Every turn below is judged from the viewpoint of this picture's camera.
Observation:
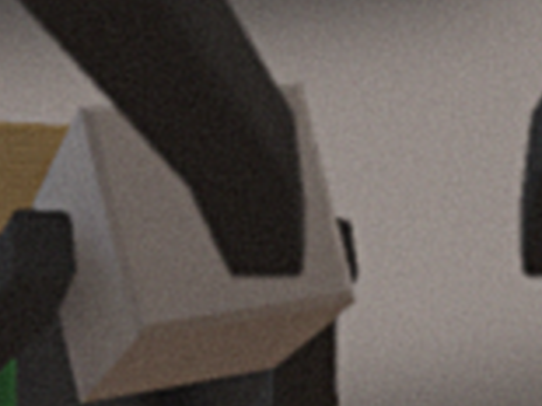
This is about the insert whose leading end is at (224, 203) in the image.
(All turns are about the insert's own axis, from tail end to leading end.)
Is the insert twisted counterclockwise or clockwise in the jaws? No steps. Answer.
counterclockwise
